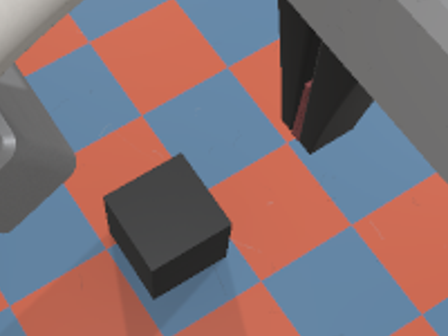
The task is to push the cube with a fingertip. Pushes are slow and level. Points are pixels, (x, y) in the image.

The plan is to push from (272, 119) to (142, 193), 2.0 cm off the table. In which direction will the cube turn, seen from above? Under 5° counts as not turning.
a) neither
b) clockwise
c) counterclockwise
c
